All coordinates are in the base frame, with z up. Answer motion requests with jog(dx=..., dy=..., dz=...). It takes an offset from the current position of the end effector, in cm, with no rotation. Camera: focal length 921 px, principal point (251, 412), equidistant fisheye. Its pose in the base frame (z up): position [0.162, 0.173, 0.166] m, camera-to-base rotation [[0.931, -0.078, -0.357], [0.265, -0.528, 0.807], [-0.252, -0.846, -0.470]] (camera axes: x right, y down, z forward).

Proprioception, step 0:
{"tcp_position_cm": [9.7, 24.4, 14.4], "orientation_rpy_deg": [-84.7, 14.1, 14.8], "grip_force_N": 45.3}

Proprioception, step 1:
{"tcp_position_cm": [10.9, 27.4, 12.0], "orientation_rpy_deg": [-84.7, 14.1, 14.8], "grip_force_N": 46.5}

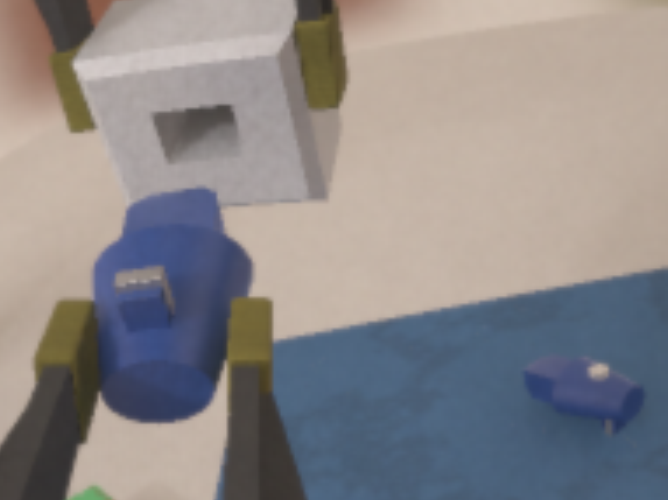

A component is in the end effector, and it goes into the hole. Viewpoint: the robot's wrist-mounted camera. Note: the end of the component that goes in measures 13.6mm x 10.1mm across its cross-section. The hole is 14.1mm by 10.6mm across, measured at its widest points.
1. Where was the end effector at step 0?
[9.7, 24.4, 14.4]
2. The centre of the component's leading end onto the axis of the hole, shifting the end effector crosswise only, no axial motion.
jog(dx=0.0, dy=-0.1, dz=0.3)
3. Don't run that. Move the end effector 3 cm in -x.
jog(dx=-3.0, dy=0.0, dz=0.0)
